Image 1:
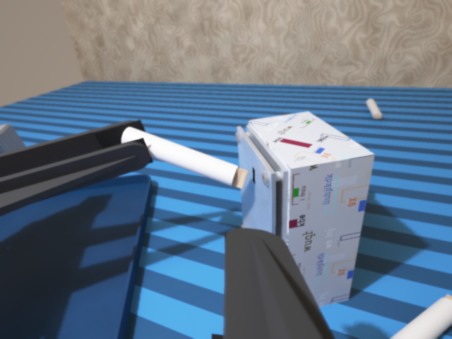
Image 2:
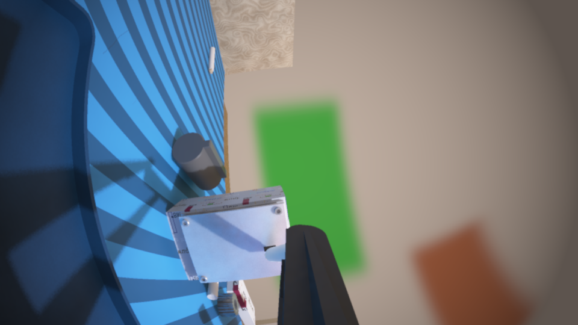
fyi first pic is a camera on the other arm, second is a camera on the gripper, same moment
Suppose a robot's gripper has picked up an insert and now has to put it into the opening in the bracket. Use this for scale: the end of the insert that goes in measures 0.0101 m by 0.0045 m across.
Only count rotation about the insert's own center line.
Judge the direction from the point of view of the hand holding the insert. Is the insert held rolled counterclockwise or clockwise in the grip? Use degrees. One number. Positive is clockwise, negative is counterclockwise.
-17.5
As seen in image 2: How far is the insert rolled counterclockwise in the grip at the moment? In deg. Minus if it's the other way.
17.5
